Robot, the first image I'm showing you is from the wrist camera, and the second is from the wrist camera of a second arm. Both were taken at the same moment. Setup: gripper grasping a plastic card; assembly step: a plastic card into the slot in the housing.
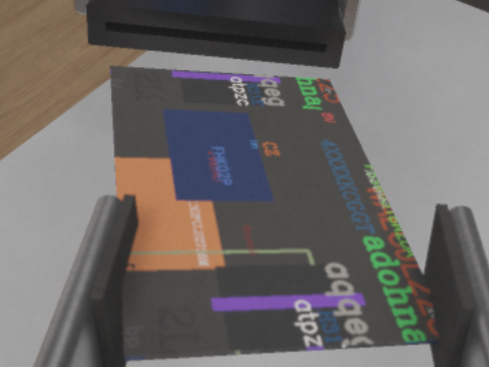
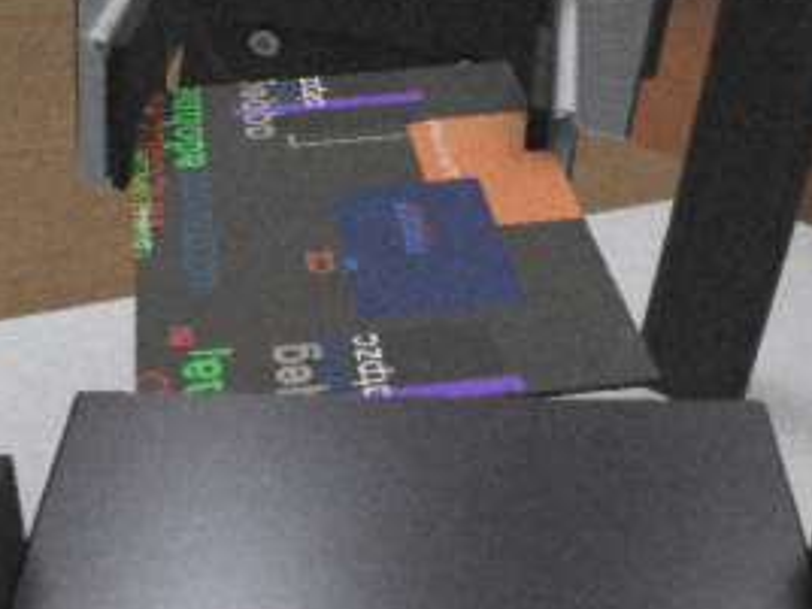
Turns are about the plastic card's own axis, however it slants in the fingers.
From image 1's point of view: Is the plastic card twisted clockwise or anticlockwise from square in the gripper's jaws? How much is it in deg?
clockwise, 9 degrees
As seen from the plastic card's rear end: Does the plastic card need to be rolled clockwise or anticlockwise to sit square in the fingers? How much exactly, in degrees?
anticlockwise, 9 degrees
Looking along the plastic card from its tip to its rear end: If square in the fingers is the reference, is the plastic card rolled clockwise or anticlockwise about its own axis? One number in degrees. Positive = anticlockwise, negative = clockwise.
+9
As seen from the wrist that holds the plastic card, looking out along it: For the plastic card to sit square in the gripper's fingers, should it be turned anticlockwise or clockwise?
anticlockwise
